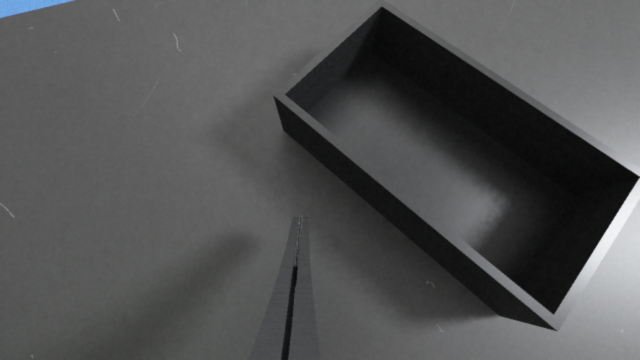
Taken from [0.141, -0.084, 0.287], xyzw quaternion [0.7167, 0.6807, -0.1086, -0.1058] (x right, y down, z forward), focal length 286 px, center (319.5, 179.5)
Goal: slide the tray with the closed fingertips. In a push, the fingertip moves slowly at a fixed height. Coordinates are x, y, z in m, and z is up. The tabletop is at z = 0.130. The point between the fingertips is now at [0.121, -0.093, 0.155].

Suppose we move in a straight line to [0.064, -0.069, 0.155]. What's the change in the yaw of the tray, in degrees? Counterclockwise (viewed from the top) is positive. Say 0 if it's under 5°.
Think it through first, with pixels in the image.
The push goes from [301, 224] to [344, 113].
In the image, it goes mostly up.
The center of mass is at [433, 153]. Projected to the push's height, it's at [442, 144].
The push's line passes left of the center of mass.
Pushing up, left of the center of mass, turns it clockwise.
Answer: -16
